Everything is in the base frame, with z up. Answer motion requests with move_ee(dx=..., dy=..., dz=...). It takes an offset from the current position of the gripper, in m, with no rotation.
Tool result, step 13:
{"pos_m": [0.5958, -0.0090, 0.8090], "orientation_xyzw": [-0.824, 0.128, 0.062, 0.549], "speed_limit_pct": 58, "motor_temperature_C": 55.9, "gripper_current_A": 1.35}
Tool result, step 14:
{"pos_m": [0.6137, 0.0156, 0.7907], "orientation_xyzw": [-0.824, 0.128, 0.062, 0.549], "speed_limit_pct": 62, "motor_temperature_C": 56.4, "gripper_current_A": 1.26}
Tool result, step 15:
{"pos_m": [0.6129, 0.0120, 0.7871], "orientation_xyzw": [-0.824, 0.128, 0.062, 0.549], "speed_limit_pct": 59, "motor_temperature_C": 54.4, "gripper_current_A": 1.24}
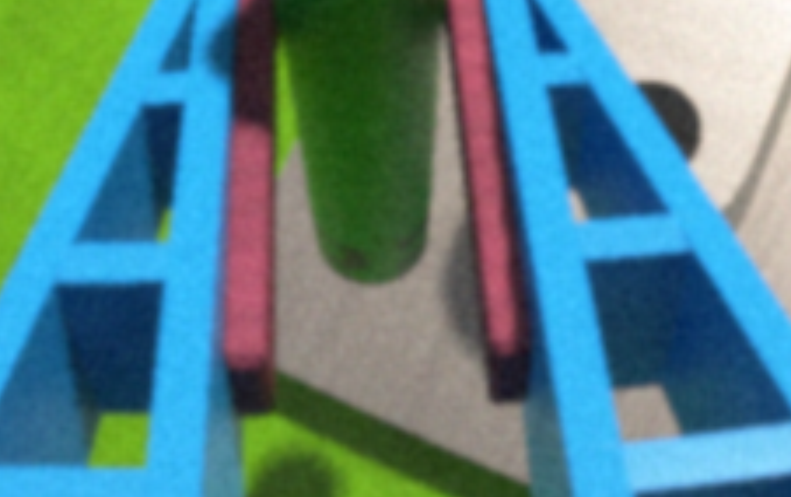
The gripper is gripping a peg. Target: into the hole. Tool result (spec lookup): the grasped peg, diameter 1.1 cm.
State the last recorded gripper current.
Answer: 1.24 A
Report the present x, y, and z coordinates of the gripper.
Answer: [0.6129, 0.0120, 0.7871]
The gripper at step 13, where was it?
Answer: [0.5958, -0.0090, 0.8090]
